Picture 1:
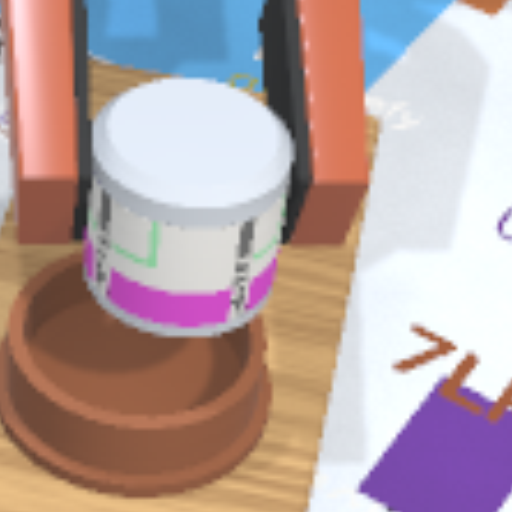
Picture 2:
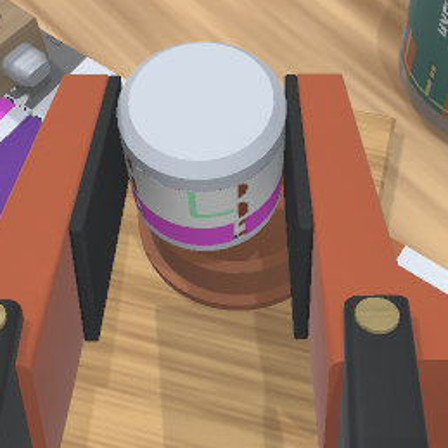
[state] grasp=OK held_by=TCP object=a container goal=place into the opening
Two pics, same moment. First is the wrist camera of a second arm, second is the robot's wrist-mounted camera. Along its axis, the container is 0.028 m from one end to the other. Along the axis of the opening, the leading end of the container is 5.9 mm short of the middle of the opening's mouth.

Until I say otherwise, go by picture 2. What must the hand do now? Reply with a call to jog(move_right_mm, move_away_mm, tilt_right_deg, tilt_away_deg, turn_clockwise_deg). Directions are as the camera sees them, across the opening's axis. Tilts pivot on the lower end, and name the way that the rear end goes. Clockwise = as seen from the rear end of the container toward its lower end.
jog(5.8, 4.1, -1, 0, 0)
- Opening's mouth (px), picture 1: (137, 332)
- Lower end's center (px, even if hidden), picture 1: (177, 280)
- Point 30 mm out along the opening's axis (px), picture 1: (155, 171)
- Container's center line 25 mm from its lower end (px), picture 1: (191, 145)
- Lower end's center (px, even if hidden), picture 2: (207, 188)
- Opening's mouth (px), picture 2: (238, 182)
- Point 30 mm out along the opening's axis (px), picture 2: (234, 88)
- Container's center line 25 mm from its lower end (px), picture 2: (202, 108)
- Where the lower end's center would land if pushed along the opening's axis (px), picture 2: (209, 204)
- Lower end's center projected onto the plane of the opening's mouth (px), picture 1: (173, 310)
